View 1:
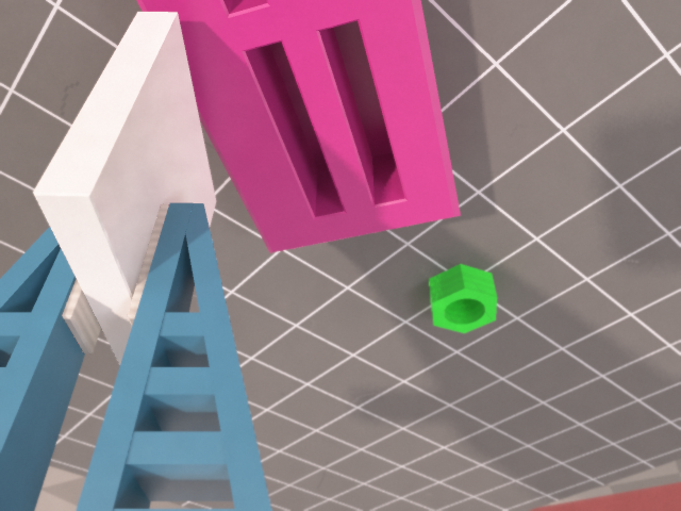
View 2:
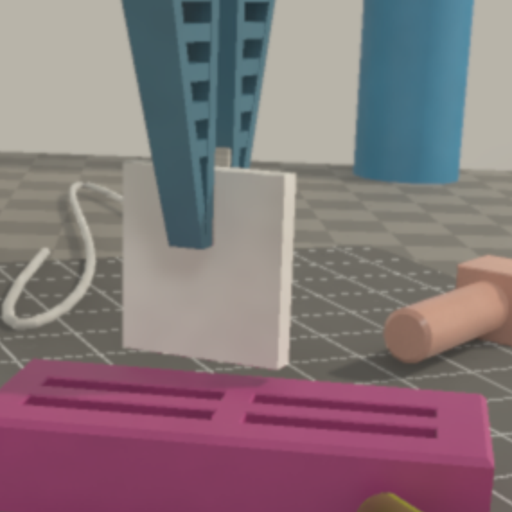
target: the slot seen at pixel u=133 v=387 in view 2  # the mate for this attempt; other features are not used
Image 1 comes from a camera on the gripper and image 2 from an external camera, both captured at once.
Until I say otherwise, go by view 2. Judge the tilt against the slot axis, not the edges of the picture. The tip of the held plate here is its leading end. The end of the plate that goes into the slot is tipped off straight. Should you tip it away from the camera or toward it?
away
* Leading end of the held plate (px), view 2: [204, 355]
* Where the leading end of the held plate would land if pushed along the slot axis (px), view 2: [204, 369]
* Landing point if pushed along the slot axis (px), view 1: [186, 108]
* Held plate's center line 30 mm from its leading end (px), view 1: [133, 253]
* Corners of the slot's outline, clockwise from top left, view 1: [244, 52], [281, 42], [344, 212], [315, 218]
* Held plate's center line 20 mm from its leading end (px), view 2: [206, 260]
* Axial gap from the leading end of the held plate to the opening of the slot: 2.9 mm
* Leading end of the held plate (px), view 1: [182, 118]

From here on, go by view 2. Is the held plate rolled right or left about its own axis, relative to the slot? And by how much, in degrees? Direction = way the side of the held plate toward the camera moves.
Left, 16°
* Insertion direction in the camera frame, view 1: [0.01, -0.72, 0.69]
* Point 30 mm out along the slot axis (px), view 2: [134, 237]
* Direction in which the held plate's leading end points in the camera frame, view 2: [-0.04, 0.95, 0.29]
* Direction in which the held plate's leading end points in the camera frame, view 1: [0.03, -0.73, 0.68]
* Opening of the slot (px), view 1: [300, 141]

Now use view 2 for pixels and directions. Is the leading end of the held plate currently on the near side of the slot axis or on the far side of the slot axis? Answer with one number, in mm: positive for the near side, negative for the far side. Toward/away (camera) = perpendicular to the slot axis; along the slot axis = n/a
-13.6

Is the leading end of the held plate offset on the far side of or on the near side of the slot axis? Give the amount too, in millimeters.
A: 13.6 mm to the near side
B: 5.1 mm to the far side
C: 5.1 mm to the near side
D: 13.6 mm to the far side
D
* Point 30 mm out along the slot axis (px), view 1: [288, 269]
